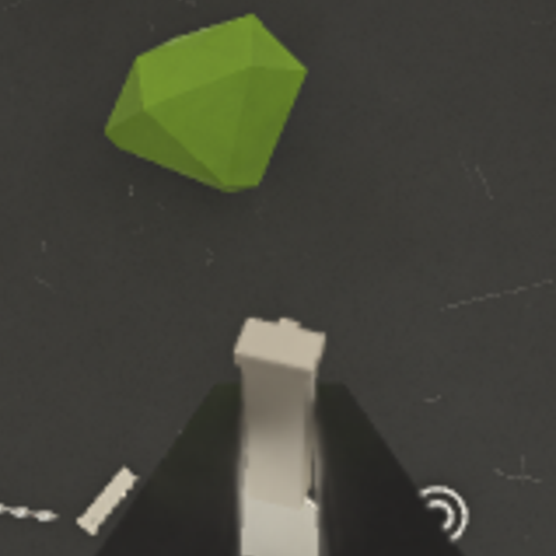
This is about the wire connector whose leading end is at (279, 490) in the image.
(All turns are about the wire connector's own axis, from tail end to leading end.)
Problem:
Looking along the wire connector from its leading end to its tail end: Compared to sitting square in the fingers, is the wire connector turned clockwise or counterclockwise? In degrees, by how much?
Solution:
counterclockwise, 16 deg

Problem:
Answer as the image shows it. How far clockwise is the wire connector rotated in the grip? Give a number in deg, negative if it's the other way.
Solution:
+16

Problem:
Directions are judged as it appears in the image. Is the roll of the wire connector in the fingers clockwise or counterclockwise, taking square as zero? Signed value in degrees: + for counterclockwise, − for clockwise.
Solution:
-16

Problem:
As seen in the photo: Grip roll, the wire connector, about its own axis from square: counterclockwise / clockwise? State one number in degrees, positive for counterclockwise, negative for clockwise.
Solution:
-16
